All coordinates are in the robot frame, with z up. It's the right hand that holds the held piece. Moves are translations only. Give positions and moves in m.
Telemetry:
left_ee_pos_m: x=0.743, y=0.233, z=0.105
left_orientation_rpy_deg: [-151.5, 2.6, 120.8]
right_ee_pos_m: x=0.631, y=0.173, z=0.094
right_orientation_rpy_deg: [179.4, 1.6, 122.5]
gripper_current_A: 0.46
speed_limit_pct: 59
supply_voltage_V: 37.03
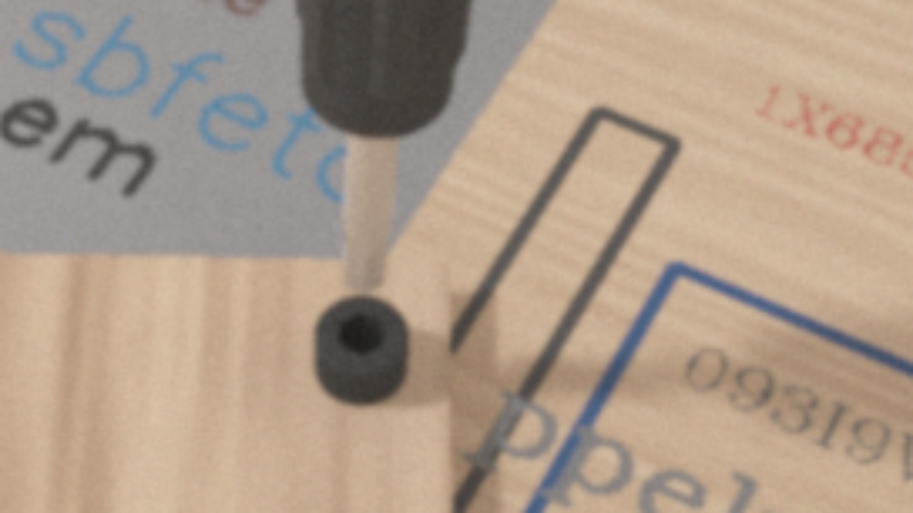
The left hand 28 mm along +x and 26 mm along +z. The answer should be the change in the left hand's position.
x=0.028, y=0.000, z=0.026
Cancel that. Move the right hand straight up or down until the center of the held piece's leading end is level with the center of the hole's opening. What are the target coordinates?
x=0.631, y=0.173, z=0.088
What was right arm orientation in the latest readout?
[179.4, 1.6, 122.5]
